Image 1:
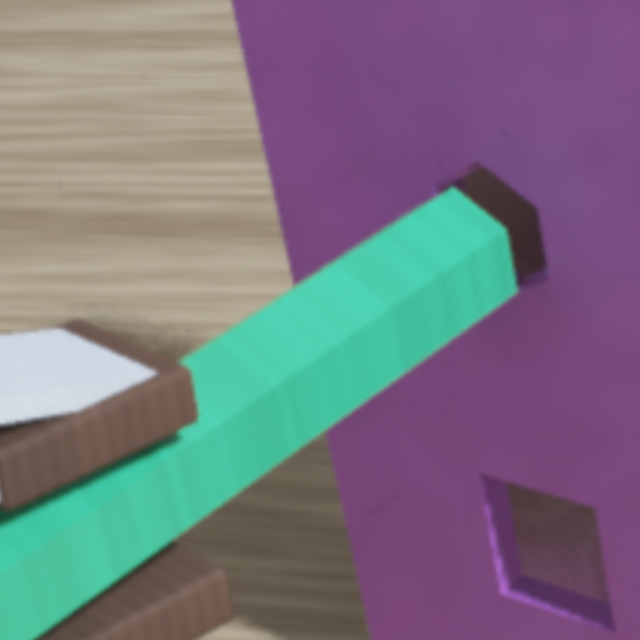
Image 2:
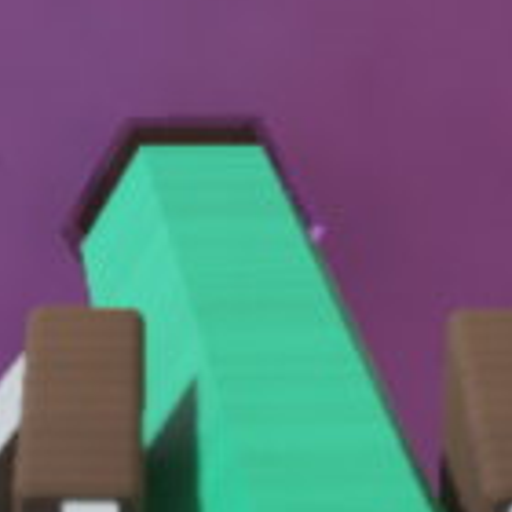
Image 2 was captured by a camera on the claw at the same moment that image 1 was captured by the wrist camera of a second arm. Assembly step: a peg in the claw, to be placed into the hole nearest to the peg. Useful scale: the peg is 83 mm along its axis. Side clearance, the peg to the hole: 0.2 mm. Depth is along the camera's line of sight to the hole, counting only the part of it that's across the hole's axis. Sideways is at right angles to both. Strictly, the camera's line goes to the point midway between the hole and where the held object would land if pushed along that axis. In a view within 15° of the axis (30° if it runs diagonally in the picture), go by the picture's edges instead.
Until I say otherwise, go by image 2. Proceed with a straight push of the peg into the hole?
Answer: Yes. It's lined up and straight, so push it straight in.
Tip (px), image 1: (464, 250)
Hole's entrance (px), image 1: (489, 232)
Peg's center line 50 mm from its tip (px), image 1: (150, 463)
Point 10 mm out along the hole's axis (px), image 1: (435, 269)
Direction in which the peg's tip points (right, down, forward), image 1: [0.56, -0.40, 0.72]
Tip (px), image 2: (200, 246)
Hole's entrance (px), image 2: (192, 229)
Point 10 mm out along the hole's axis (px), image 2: (204, 265)
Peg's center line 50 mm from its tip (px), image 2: (279, 479)
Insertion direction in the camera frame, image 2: [-0.10, -0.34, 0.94]
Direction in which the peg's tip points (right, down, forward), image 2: [-0.10, -0.34, 0.94]
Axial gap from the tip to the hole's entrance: 5 mm
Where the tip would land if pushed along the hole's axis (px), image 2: (194, 229)
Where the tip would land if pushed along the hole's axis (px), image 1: (490, 233)
